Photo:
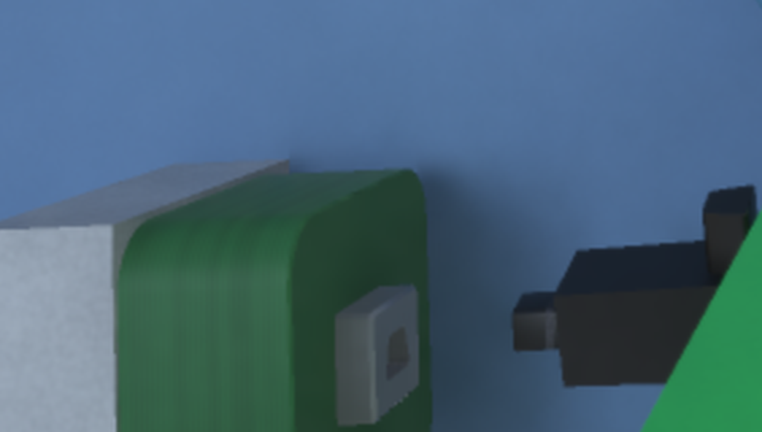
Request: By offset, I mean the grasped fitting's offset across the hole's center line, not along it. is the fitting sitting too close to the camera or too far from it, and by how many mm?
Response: too close to the camera, 11 mm
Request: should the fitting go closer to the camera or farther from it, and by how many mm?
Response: farther from the camera, 11 mm
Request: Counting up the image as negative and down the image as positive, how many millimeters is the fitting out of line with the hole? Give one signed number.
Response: -2 mm
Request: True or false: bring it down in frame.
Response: True
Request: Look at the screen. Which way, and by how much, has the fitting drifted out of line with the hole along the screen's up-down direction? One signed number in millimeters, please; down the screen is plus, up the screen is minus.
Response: -2 mm
